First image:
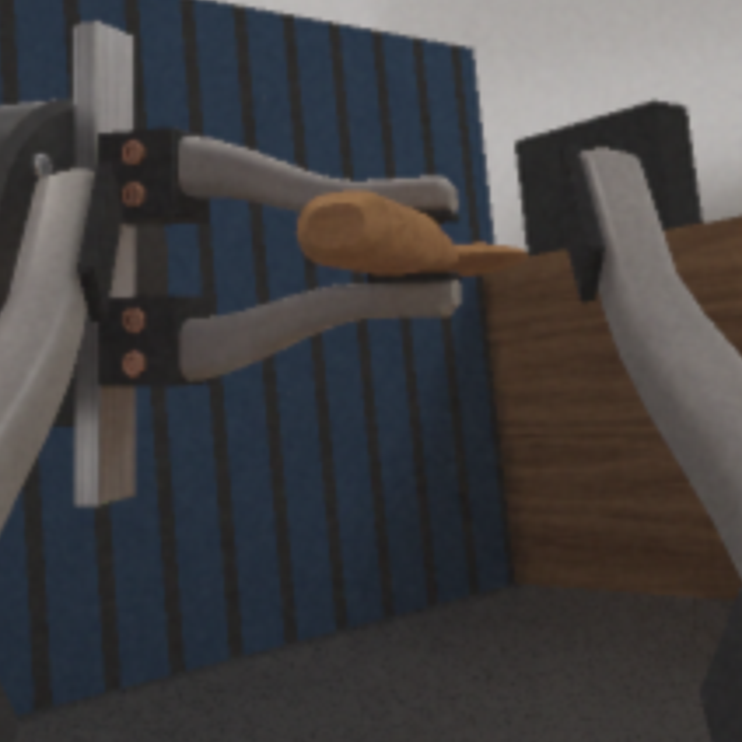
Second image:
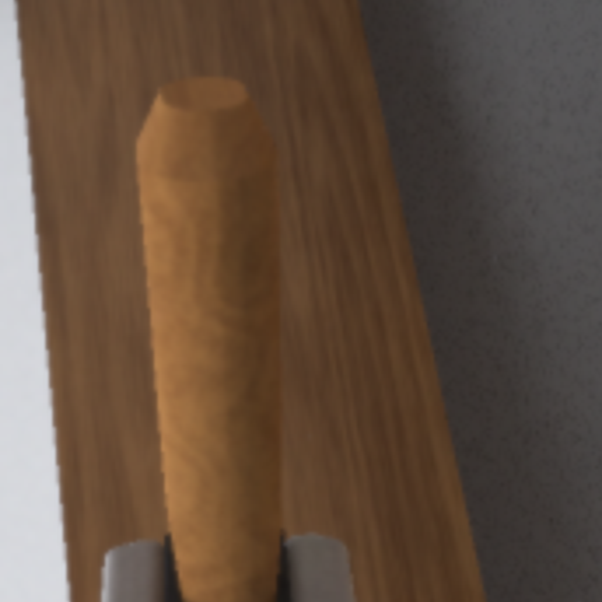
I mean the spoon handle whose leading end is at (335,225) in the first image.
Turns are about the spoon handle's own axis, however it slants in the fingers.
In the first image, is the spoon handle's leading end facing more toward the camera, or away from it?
toward

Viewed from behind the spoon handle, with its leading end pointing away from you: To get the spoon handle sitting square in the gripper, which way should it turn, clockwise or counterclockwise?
counterclockwise
